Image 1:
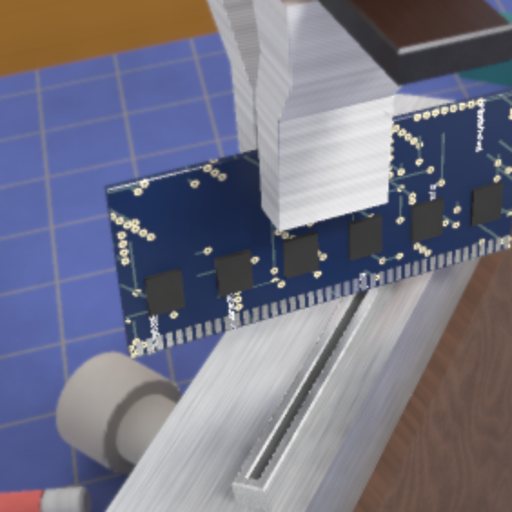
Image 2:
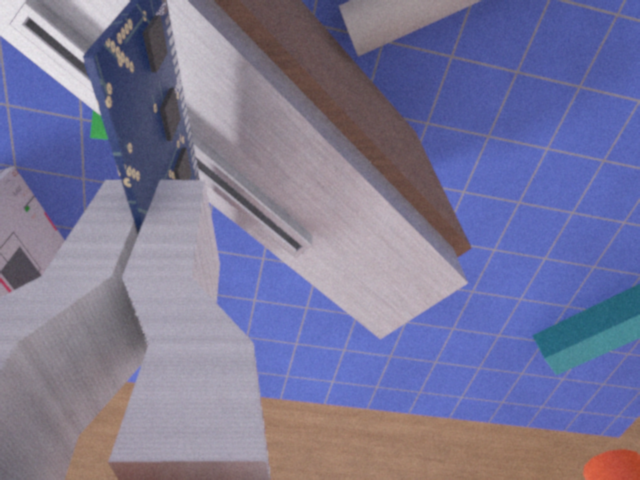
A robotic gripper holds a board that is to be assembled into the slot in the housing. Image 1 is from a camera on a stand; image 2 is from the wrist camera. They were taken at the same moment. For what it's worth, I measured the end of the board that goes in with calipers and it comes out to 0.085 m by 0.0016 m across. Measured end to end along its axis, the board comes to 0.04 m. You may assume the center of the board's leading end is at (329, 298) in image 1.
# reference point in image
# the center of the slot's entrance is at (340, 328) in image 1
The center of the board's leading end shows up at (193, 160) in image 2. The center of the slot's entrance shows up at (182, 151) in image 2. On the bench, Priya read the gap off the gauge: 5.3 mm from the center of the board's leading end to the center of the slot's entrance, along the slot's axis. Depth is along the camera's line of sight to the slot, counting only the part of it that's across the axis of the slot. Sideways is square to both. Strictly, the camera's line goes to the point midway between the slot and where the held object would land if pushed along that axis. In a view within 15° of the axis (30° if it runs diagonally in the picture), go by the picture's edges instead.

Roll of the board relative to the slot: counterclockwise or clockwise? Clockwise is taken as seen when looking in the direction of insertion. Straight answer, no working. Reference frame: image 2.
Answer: Clockwise

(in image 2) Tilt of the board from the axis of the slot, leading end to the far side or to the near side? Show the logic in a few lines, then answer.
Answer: Leading end at (193, 160)
10 mm back along its center line: (185, 184)
If it were straight, that would be at (186, 180)
The difference has a component of 4.5 px to the far side
At about 3.7 px/mm, that's 4.5 / 3.7 = 1.2 mm
Its tail end leans asin(1.2 / 10) = 7° that way, so its leading end points to the near side
Answer: Near side

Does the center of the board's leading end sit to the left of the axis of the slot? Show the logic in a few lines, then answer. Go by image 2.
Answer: Leading end at (193, 160), slot at (182, 151)
Gap along the axis ≈ 5.3 mm
Pushed straight in, it lands at (197, 151)
Its miss has a component of 13.6 px right
Scale that way ≈ 4.08 px/mm
Offset = 13.6 / 4.08 = 3.3 mm
Answer: No
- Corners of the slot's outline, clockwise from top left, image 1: (404, 209), (413, 210), (261, 472), (251, 470)
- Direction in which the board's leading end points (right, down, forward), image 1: [-0.05, 0.77, 0.64]
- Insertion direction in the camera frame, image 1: [0.07, 0.75, 0.66]
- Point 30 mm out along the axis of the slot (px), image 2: (155, 213)
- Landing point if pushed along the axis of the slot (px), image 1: (333, 317)
